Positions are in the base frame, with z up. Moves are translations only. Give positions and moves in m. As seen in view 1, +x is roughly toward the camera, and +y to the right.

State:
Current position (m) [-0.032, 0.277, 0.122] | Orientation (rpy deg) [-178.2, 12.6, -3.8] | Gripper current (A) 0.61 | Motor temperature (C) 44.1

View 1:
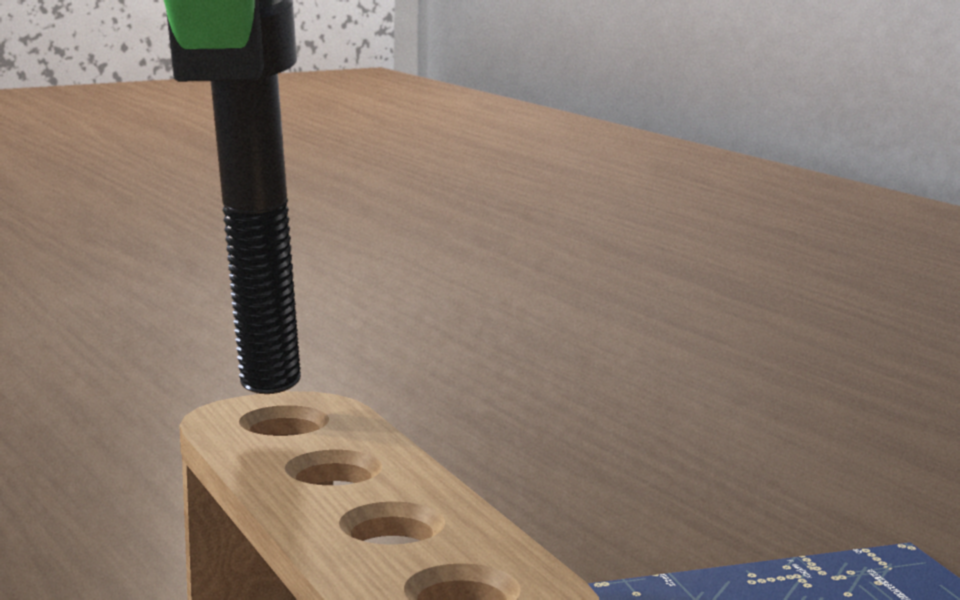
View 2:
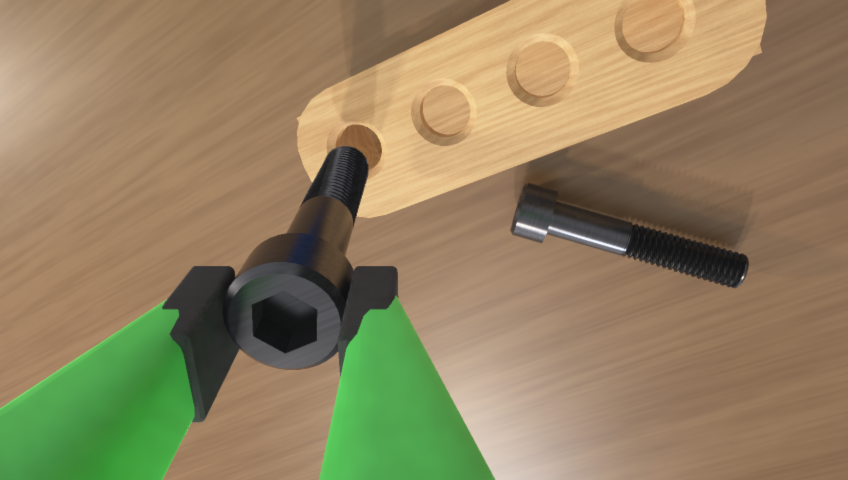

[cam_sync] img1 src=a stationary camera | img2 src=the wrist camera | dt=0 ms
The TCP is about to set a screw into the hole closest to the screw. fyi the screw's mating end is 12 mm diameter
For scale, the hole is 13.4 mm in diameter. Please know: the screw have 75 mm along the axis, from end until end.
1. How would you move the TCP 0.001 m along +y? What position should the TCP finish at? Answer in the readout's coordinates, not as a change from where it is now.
[-0.032, 0.278, 0.122]

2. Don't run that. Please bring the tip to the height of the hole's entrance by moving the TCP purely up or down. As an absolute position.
[-0.032, 0.277, 0.114]

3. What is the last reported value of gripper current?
0.61 A
